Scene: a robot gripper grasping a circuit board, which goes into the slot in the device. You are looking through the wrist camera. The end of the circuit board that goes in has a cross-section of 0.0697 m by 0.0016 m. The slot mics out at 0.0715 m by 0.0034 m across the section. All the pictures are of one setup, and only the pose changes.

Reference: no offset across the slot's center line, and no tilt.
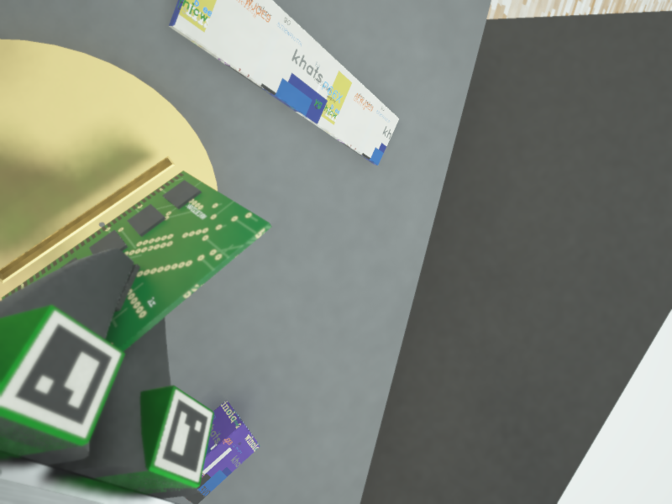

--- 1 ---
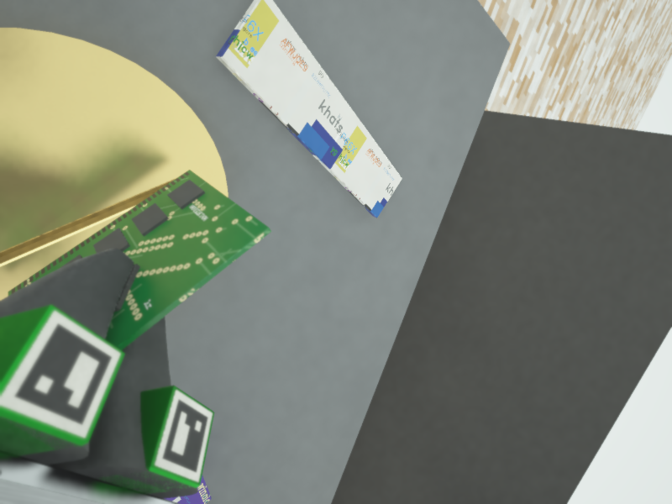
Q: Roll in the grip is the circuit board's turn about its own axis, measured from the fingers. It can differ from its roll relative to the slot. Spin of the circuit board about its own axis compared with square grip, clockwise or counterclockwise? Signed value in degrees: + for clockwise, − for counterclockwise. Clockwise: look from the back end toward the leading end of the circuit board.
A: 0
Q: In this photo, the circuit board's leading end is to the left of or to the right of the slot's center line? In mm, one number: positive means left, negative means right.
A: 0
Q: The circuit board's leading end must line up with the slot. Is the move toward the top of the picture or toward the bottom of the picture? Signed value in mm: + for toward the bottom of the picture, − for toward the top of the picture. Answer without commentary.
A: -1

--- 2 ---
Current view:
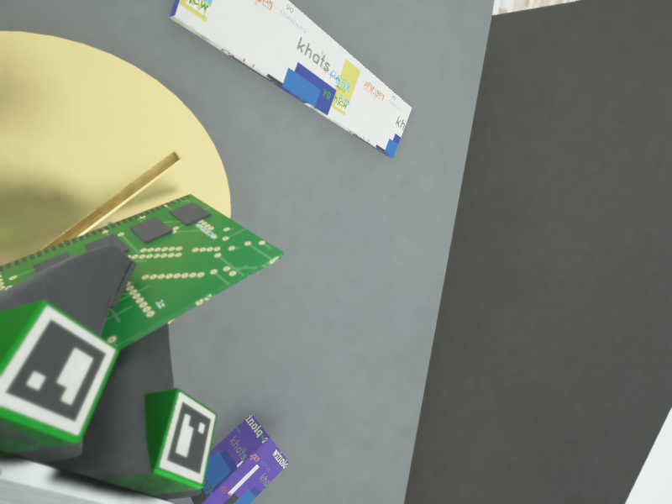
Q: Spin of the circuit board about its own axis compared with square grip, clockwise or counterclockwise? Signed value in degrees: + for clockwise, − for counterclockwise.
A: 17
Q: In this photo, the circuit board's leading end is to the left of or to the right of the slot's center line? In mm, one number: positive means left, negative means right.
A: 3
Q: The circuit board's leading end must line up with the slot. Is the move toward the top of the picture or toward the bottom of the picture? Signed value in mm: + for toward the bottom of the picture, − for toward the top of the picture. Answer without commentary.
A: -4

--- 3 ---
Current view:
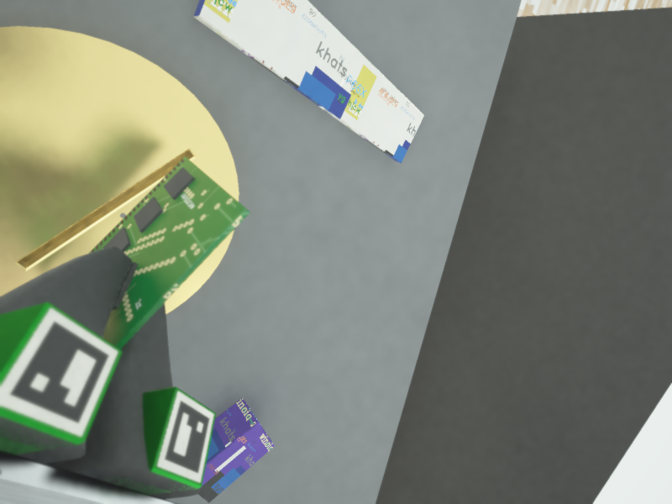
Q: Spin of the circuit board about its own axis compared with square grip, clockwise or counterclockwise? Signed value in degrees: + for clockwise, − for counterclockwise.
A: -13
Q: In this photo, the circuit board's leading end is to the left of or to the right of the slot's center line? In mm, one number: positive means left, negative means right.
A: 3
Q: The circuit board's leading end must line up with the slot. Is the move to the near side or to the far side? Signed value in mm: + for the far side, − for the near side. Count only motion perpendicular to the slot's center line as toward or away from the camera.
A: -3
